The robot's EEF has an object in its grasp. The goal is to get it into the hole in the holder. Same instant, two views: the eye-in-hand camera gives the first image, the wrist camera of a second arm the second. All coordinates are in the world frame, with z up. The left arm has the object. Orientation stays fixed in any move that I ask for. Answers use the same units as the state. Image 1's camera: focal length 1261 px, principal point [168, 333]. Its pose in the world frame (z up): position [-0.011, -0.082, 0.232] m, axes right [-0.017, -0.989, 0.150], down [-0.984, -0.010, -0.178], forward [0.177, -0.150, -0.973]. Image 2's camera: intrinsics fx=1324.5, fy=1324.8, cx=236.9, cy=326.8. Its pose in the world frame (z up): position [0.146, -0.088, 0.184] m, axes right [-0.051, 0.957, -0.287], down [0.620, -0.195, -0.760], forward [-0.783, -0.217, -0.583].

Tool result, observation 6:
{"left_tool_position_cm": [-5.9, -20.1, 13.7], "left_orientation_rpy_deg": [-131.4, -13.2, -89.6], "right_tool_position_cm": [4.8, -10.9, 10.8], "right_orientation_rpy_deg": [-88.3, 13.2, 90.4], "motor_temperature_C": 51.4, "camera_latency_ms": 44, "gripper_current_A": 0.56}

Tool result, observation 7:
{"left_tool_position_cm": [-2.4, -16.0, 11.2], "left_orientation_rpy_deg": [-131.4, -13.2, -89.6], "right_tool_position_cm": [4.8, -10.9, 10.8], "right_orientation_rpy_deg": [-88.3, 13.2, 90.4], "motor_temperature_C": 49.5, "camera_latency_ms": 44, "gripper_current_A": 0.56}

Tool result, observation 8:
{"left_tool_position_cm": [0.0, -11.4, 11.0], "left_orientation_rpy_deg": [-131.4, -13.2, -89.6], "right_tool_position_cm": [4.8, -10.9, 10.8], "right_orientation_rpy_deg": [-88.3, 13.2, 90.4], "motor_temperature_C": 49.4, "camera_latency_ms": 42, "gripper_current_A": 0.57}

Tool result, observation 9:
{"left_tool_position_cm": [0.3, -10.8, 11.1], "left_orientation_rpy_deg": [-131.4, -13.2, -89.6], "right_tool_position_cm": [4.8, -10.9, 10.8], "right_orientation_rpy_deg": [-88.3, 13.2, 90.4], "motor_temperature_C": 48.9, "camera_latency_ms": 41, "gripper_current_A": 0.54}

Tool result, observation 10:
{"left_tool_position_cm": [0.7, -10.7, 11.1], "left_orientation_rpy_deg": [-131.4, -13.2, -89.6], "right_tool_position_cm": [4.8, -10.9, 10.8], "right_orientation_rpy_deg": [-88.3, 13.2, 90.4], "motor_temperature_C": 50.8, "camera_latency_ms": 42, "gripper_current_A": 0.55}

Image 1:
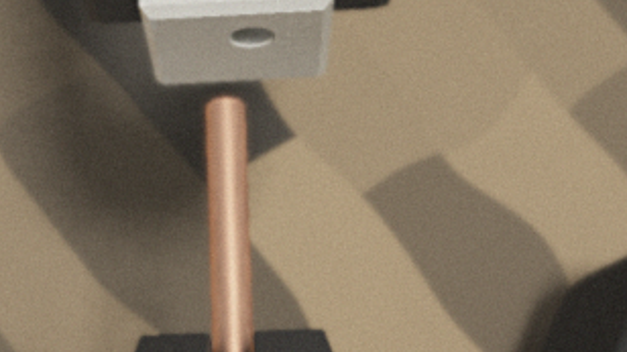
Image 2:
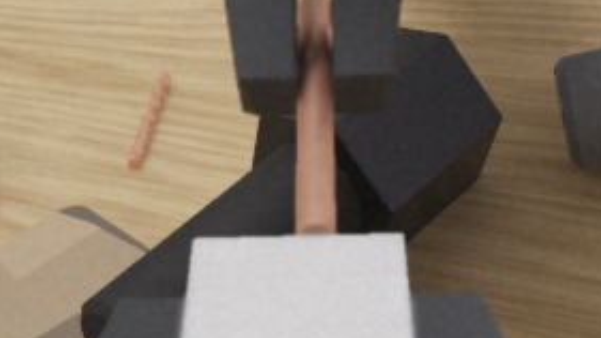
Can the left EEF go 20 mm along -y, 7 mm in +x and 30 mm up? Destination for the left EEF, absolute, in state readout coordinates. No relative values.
[1.4, -12.7, 14.1]

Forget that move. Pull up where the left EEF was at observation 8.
[0.0, -11.4, 11.0]
